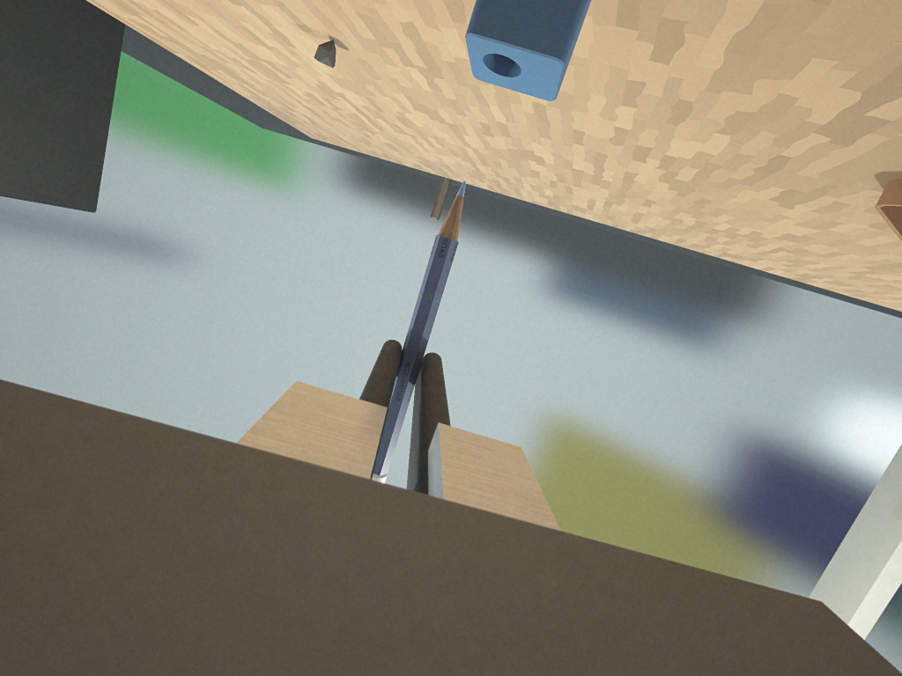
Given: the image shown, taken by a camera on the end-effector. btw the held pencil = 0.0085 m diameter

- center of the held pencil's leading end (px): (464, 181)
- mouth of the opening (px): (502, 65)
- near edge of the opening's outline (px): (505, 56)
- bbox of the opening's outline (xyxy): [482, 53, 521, 77]
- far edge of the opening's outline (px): (499, 74)
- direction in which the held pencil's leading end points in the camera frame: [0.30, -0.94, -0.19]
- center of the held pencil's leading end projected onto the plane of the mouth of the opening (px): (501, 70)

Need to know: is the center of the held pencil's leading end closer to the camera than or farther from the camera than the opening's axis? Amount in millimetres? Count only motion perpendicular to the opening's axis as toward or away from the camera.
farther, 3 mm

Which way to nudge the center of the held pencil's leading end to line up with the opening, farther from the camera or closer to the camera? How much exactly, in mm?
closer, 3 mm

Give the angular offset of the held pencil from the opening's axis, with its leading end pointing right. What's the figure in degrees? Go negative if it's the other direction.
-1

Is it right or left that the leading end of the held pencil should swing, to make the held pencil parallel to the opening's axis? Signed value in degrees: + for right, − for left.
+1
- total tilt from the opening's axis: 1 degree
